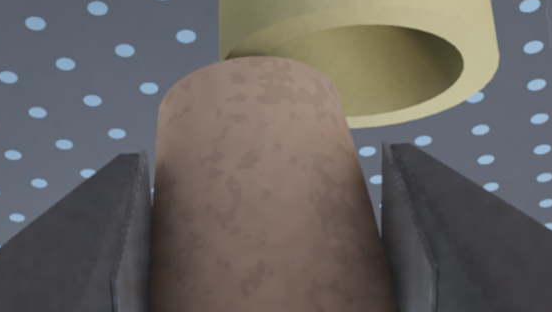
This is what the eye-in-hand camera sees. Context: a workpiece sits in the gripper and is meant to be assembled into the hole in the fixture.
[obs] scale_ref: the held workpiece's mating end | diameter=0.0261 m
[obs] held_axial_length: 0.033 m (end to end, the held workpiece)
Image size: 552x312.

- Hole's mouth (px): [356, 75]
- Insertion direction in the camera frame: [-0.01, -0.90, 0.44]
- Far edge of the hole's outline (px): [353, 116]

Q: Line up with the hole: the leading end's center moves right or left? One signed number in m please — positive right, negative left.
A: +0.0138

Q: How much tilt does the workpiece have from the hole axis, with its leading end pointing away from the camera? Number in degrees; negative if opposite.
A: +10.6

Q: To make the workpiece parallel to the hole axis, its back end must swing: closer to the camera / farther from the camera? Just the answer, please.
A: Farther
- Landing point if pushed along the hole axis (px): [248, 86]
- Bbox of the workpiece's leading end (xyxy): [158, 56, 339, 160]
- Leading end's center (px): [249, 112]
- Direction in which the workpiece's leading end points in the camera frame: [-0.08, -0.79, 0.60]

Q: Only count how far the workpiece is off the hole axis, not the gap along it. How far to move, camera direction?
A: 1.8 mm toward the camera.
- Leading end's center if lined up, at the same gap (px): [358, 102]
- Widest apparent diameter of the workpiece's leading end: 181 px
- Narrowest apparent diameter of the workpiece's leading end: 103 px
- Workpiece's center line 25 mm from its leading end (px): [270, 298]

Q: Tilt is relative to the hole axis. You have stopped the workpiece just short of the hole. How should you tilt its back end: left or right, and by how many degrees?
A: Left, 5.2°

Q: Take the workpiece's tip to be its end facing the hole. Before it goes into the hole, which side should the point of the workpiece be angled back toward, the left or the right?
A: It should be angled back toward the right.
